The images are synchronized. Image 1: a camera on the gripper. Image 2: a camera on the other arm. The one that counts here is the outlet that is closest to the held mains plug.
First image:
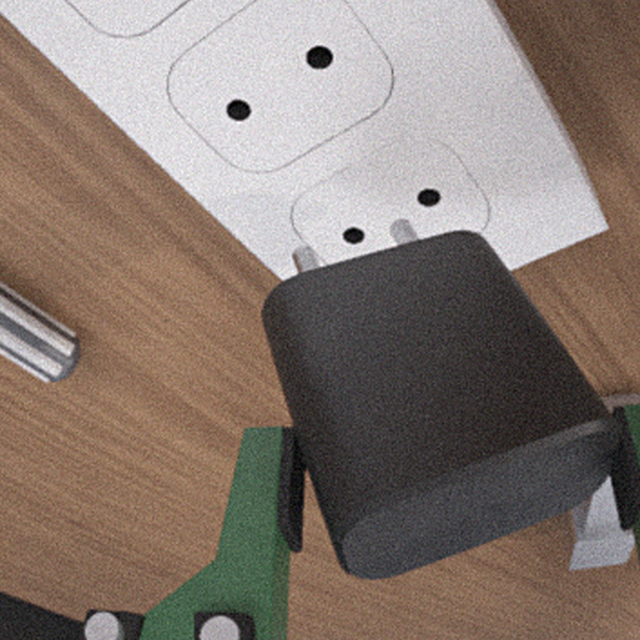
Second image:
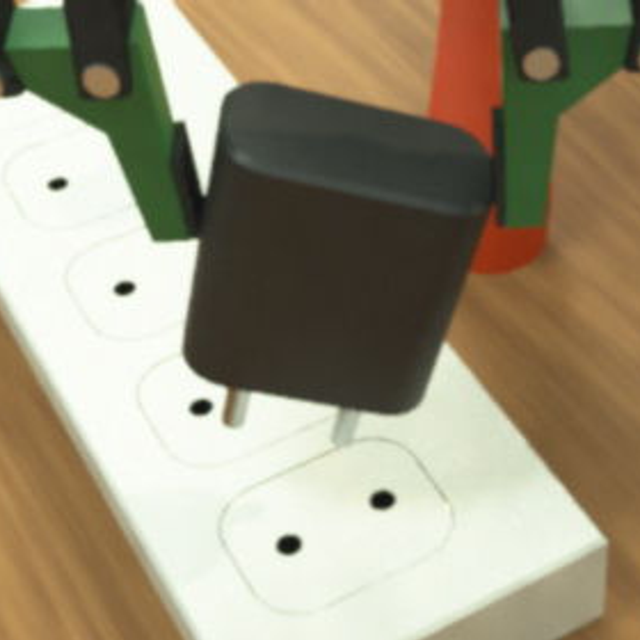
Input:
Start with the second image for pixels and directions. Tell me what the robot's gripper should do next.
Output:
Tilt the held mains plug's tail end 18 degrees left, pivoting on its leading end. Roll it 29 degrees counterclockwise, as seen from its tail end. Move the held mains plug 5 mm right and 9 mm toward the camera. Then guide it straight in.
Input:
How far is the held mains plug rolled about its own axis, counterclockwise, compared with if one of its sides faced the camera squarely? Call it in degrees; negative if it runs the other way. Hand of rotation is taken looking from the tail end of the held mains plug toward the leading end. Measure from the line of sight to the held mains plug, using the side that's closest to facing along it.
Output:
8
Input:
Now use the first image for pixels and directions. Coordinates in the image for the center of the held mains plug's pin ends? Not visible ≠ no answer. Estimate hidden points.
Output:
(351,239)
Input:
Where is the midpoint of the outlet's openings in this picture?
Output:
(390,217)
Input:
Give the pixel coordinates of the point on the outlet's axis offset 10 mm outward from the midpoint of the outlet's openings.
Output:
(391,247)
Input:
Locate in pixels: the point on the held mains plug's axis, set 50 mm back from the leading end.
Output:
(454,444)
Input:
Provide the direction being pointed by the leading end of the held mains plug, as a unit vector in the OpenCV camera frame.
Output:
[-0.36, -0.70, 0.62]
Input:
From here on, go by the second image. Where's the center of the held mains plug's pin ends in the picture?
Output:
(287,431)
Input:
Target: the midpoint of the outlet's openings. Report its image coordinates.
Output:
(336,522)
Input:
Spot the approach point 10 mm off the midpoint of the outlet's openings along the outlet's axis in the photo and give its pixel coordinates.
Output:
(329,488)
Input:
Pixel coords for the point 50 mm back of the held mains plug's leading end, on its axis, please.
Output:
(346,204)
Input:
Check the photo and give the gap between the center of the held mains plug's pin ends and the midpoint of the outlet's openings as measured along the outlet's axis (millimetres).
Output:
16 mm
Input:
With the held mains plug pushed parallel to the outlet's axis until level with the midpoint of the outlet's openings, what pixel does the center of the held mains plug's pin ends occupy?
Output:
(299,488)
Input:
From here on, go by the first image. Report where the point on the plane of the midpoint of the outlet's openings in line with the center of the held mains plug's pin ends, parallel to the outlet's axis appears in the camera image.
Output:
(353,188)
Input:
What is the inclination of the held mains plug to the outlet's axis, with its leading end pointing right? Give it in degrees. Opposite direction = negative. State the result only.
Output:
-18
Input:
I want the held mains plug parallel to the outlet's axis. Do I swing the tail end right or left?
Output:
left
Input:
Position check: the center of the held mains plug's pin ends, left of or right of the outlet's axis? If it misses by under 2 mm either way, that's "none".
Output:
left
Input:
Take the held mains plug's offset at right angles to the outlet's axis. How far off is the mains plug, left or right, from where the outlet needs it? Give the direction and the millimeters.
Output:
8 mm left
